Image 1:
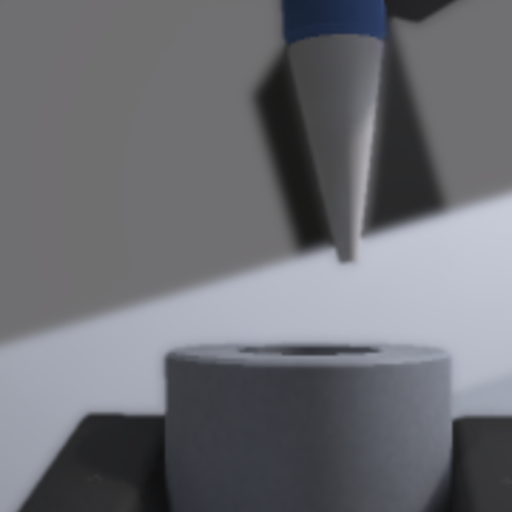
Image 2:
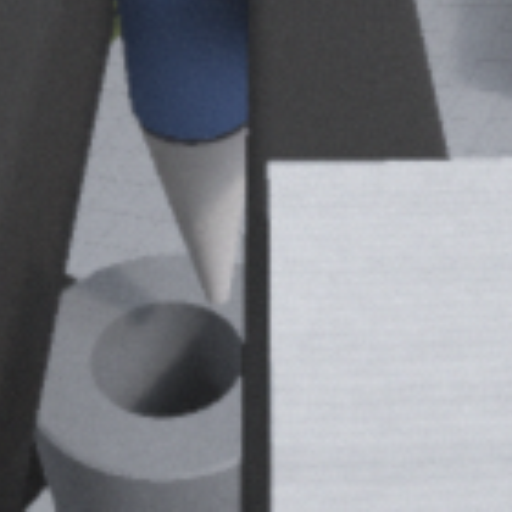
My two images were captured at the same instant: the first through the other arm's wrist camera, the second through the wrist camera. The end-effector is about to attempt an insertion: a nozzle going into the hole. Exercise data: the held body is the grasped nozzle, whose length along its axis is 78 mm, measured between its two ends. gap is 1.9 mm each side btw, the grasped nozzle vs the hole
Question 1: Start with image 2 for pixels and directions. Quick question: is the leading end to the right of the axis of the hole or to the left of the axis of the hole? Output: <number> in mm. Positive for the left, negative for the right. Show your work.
Leading end at [217, 296], hole at [167, 358]
Gap along the axis ≈ 7.3 mm
Pushed straight in, it lands at [224, 352]
Its miss has a component of 57.6 px to the right
Scale that way ≈ 12.54 px/mm
Offset = 57.6 / 12.54 = 4.6 mm
Answer: -4.6
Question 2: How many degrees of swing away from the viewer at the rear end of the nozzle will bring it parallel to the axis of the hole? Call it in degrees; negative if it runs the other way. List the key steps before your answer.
If it were straight, the nozzle would be seen about 40° from end-on
It's seen about 46° from end-on
Its rear end leans 46 - 40 = 6° away from the viewer, so its leading end points toward the viewer
Answer: -6
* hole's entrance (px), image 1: [308, 350]
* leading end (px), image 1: [348, 262]
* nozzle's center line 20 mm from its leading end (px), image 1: [334, 37]
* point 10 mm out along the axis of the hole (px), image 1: [308, 230]
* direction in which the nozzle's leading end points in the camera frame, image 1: [0.06, 0.99, -0.14]
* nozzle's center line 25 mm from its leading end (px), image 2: [189, 41]
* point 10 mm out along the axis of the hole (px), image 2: [154, 280]
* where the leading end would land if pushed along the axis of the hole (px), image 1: [348, 347]
